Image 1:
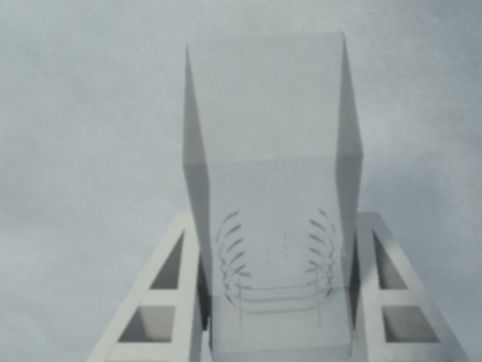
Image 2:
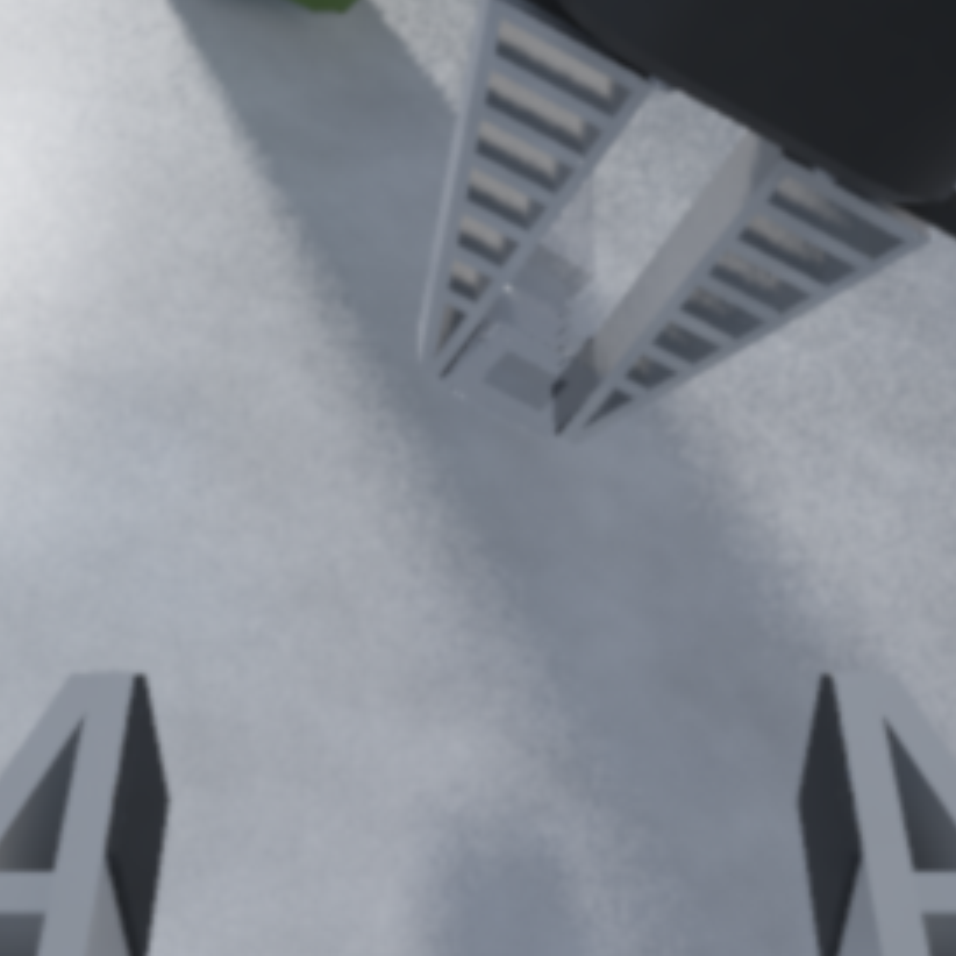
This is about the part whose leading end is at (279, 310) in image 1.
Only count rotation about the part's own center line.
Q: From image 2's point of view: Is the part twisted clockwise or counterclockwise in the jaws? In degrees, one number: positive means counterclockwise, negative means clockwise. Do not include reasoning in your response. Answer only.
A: -3
